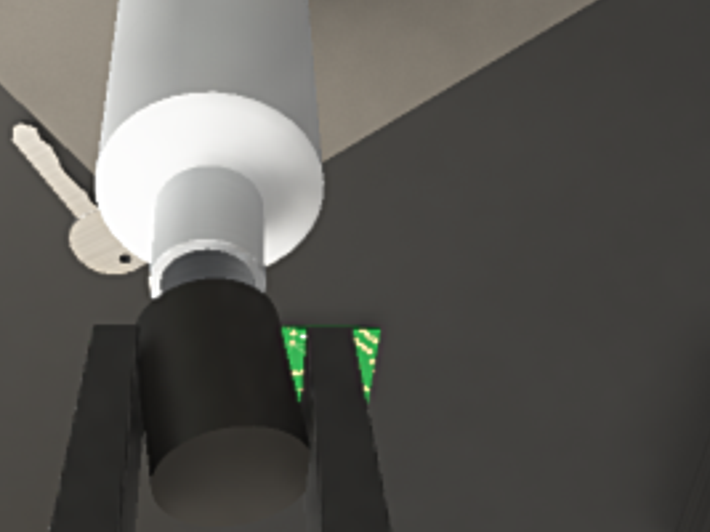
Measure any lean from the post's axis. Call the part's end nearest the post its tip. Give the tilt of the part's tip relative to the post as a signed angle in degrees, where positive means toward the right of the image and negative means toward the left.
-8°
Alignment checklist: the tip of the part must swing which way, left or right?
right
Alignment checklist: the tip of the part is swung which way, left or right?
left
